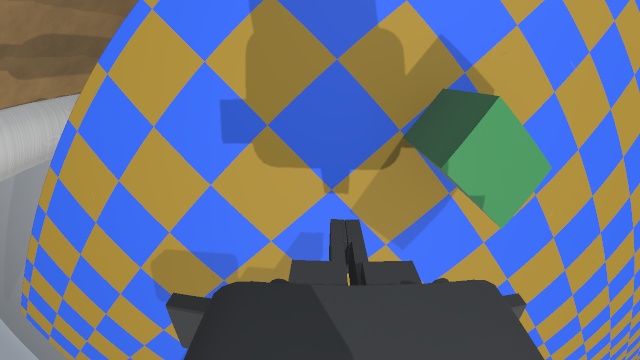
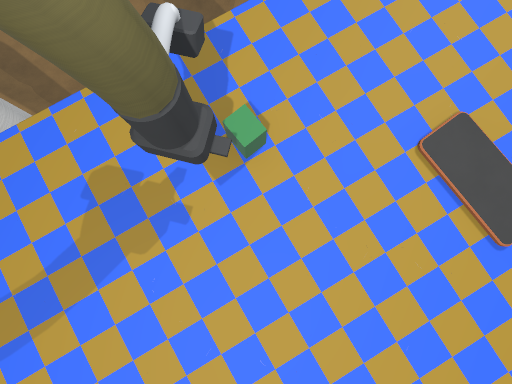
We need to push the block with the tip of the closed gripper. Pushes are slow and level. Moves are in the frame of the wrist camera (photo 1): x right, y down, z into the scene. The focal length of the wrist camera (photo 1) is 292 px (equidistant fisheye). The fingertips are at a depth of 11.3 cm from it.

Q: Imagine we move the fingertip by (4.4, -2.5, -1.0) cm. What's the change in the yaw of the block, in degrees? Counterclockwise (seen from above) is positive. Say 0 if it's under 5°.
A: 0
